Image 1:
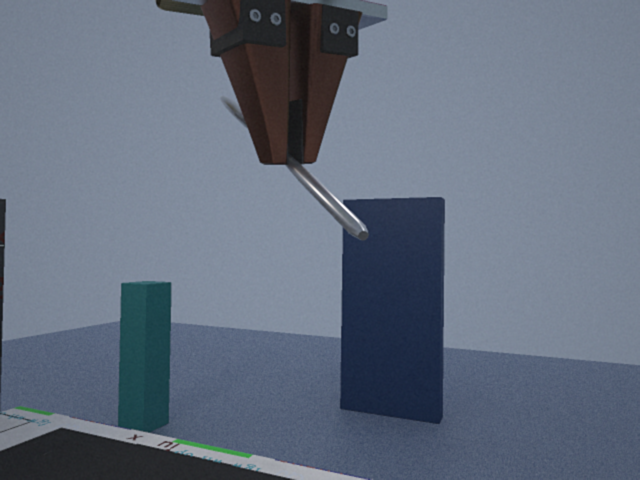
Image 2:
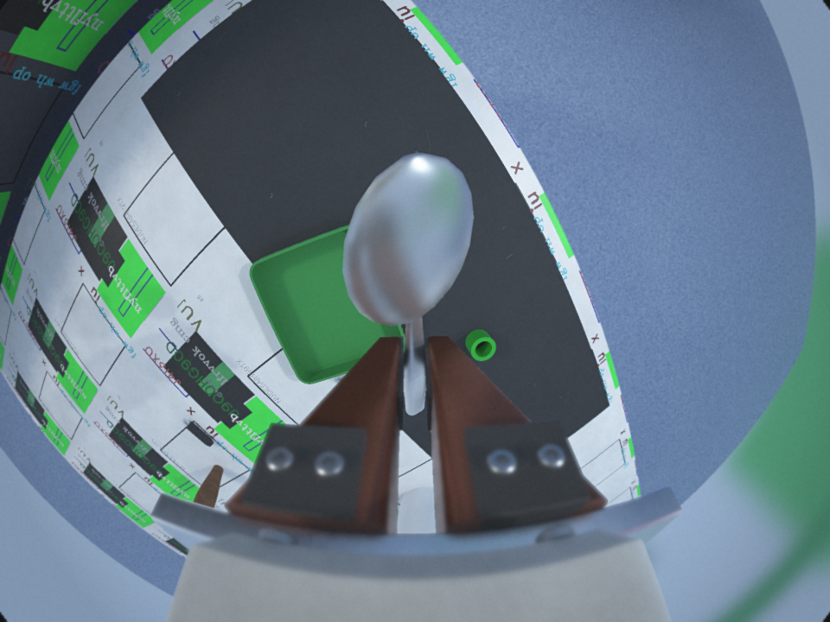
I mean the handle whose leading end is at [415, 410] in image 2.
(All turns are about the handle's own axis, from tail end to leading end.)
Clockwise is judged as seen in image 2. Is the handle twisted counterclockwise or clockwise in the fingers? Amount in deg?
Counterclockwise, 31°
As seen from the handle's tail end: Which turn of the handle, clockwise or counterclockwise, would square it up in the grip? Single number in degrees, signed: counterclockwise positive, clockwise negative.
-31
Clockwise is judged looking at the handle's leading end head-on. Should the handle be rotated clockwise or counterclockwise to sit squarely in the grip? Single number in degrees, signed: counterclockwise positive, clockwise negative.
31
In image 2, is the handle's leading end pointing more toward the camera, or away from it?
Away
